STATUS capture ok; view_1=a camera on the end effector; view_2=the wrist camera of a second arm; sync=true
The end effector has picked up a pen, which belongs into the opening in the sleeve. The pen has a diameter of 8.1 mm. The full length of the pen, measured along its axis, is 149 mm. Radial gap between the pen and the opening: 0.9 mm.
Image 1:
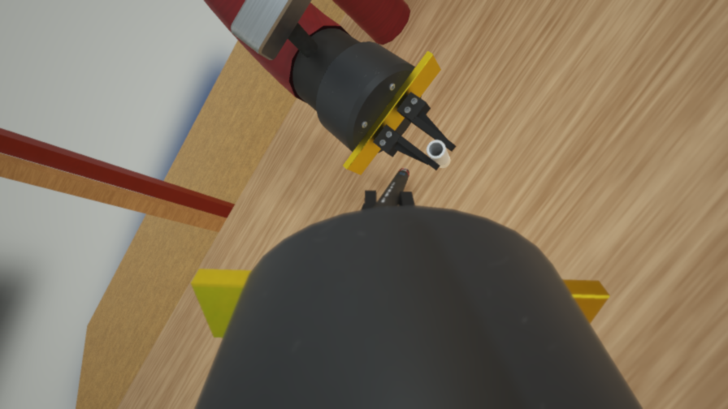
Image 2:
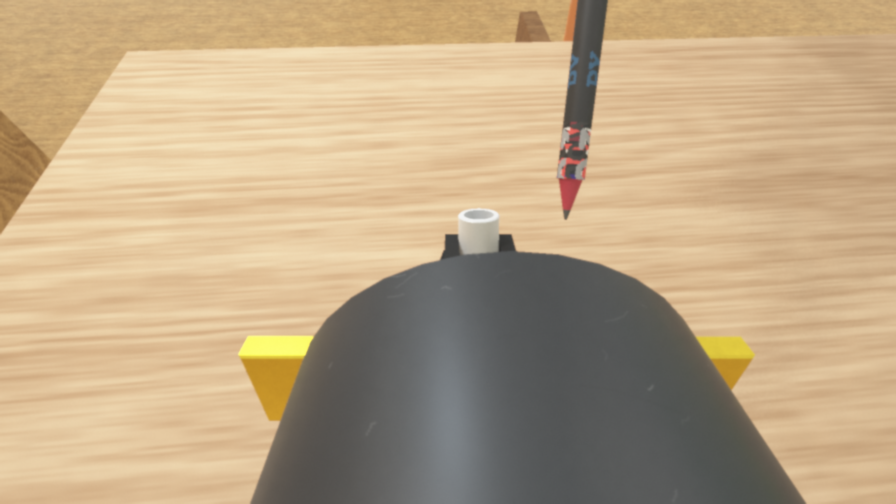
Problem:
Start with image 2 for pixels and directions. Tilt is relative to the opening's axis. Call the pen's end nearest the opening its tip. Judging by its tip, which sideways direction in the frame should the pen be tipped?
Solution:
Right
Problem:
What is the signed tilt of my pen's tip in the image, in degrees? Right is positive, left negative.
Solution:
-3°
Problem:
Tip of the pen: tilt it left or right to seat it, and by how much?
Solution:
Right by 3°
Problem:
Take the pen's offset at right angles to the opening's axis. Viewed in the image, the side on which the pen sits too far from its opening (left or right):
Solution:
Right
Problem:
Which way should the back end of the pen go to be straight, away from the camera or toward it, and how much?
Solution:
Toward the camera, 15 degrees.
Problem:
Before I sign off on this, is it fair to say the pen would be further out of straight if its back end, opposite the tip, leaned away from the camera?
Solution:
Yes
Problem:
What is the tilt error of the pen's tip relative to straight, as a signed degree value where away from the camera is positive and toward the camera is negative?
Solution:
-15°
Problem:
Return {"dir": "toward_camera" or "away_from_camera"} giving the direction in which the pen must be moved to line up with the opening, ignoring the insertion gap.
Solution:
{"dir": "away_from_camera"}
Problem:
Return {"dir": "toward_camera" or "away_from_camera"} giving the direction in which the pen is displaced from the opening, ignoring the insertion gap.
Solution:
{"dir": "toward_camera"}
